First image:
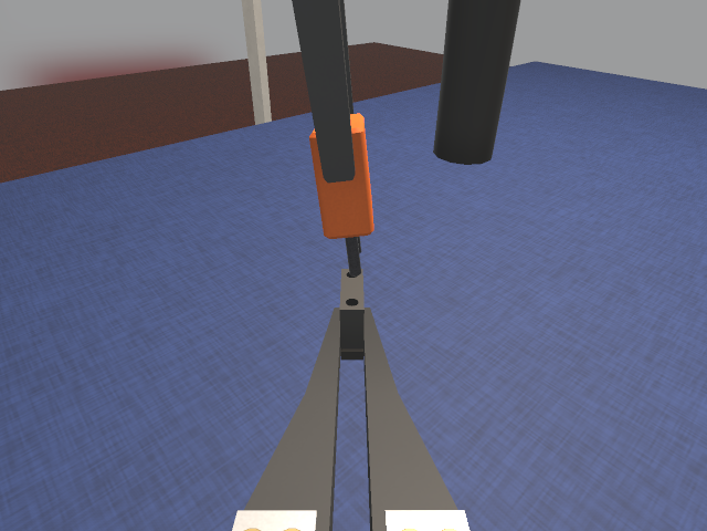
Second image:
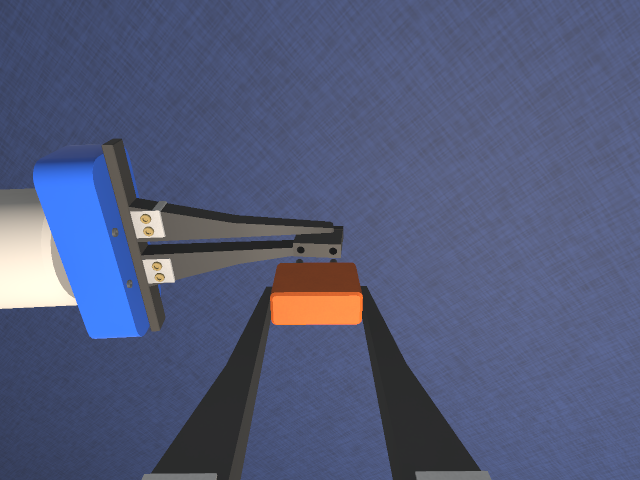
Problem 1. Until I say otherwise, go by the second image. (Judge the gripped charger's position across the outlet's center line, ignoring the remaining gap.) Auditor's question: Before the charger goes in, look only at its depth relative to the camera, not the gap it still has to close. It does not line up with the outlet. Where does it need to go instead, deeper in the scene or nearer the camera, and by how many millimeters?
Nearer the camera, 1.2 mm
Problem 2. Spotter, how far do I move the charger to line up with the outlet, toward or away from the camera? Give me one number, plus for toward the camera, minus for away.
+1.2 mm
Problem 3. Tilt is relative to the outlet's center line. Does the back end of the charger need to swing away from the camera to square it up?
Yes
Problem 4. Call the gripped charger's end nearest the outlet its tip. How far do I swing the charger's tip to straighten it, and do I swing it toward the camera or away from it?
8°, toward the camera
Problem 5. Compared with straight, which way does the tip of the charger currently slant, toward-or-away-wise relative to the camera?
Away from the camera
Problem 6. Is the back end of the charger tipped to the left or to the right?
right
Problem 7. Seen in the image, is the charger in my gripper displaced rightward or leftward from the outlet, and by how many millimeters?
Rightward, 1.3 mm
